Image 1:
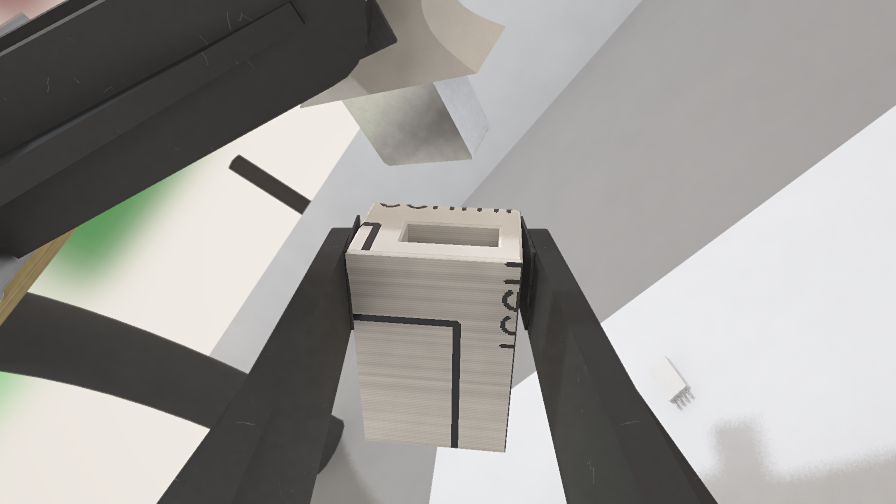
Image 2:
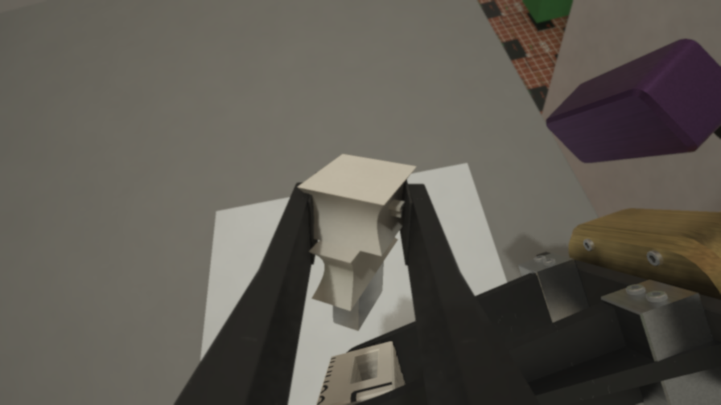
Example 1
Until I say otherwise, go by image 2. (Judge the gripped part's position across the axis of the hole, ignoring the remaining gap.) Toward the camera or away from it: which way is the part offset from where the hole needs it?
Toward
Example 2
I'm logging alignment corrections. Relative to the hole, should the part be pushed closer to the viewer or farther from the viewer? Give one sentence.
It should be pushed farther from the viewer.
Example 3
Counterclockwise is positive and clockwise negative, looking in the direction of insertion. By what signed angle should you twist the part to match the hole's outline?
+24°
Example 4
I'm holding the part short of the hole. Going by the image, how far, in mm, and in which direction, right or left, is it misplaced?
3.7 mm, right
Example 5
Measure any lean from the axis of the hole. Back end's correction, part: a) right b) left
b
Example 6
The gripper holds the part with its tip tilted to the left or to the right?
The tip is tilted to the left.
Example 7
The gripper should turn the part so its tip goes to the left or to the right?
So the tip goes to the right.
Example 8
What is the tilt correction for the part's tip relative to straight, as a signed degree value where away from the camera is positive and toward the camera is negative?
-28°
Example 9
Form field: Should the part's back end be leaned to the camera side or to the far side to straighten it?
The back end should be leaned 28° to the far side.
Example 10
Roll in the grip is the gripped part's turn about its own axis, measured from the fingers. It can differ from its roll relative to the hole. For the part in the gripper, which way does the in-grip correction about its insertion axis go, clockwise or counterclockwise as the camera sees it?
counterclockwise
